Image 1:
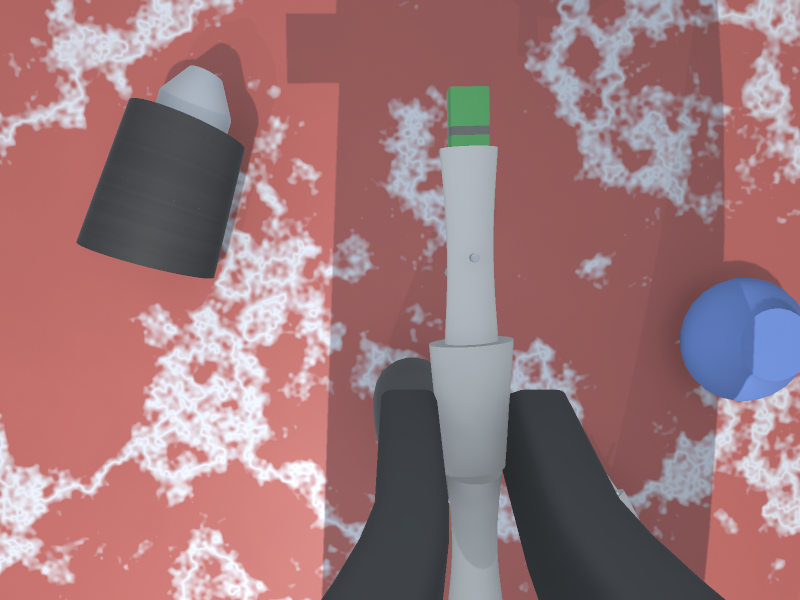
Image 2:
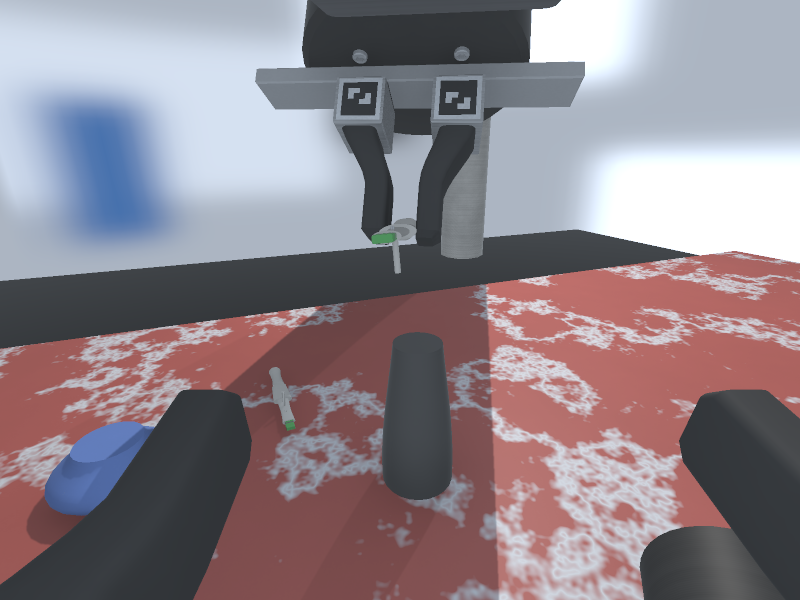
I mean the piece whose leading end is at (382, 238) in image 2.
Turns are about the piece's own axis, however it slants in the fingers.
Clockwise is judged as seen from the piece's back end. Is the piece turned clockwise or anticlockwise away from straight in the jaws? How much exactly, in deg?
6.8° clockwise
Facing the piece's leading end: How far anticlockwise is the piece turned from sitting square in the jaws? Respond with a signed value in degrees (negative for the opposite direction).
6.8
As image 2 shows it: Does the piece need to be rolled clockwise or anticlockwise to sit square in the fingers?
Clockwise
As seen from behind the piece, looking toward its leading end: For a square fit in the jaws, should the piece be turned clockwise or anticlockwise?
Anticlockwise
